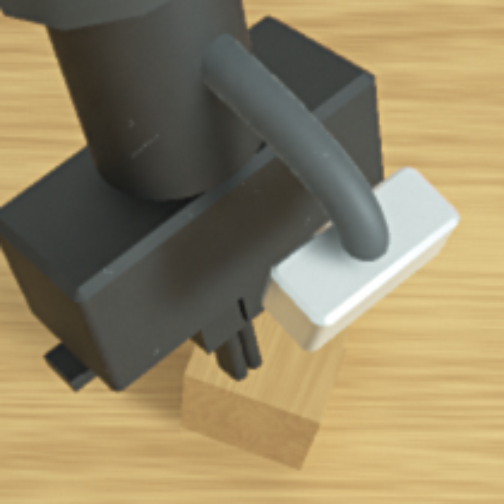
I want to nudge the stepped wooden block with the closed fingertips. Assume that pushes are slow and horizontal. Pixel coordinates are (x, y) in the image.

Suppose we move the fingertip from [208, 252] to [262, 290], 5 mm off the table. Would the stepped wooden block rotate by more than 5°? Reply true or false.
true
